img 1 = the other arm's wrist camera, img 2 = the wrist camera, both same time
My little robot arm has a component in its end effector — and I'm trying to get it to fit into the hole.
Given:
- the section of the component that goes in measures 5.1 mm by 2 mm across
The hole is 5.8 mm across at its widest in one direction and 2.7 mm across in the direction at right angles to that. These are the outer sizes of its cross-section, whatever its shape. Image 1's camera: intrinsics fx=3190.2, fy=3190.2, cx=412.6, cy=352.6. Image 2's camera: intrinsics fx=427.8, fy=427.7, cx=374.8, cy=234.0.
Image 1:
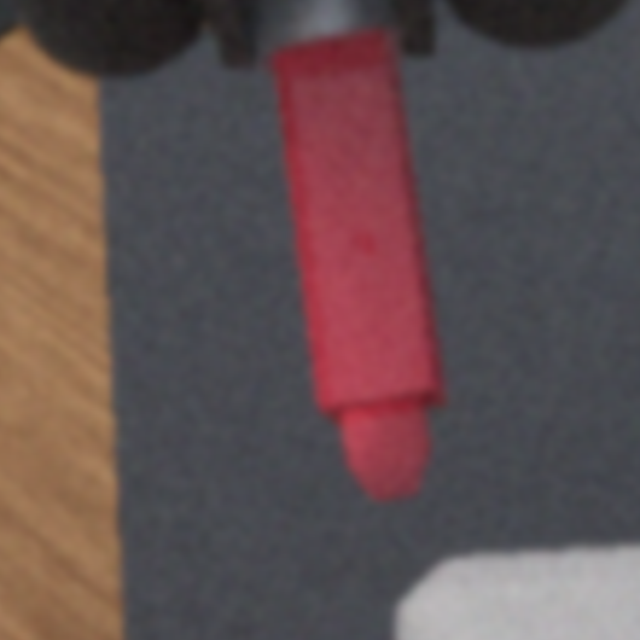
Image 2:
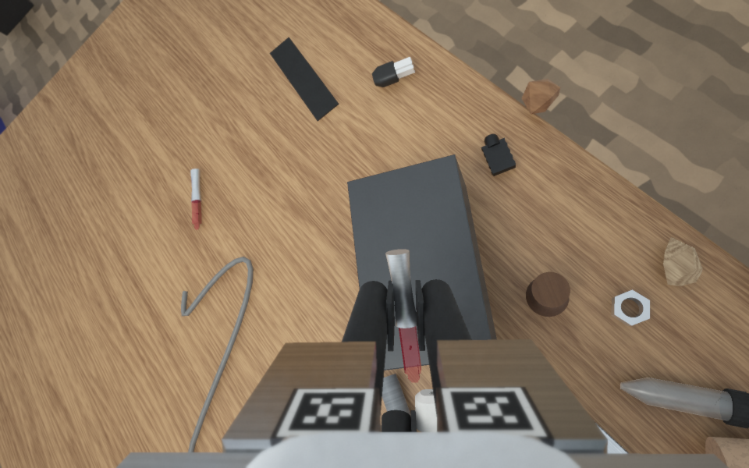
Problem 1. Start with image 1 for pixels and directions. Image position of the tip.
(396, 496)

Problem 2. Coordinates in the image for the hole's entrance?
(556, 566)

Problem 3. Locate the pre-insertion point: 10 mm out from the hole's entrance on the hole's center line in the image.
(548, 406)

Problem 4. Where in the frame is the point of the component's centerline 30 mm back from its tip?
(332, 28)

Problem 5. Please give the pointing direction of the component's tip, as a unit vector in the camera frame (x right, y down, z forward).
[0.13, 0.96, -0.26]

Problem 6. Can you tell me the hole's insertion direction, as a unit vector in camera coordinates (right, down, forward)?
[0.03, 0.93, -0.35]

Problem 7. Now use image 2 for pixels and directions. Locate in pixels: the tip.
(414, 381)

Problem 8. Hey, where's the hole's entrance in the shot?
(436, 392)

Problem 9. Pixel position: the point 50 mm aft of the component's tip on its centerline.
(400, 276)

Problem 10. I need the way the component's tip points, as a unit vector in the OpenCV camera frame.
[0.14, 0.96, 0.25]

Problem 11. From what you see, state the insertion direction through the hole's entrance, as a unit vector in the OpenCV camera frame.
[0.04, 0.99, 0.15]

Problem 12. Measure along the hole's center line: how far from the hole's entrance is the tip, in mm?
5.0 mm

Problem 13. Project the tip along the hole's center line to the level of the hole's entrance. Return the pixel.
(414, 392)

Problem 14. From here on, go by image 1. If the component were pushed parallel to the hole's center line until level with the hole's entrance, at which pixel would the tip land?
(398, 576)

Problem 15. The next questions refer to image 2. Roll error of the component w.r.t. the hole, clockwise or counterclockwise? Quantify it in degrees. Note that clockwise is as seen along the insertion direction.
Hard to tell from this view: probably between 31 deg clockwise and 8 deg counterclockwise. I'd look again from closer, or from another side.

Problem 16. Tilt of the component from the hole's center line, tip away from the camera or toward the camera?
Away

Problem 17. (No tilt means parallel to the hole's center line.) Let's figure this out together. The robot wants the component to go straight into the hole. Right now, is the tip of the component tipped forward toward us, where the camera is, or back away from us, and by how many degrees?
Back away from us, 7 degrees.

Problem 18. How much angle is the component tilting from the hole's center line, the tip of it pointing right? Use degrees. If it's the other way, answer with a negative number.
5
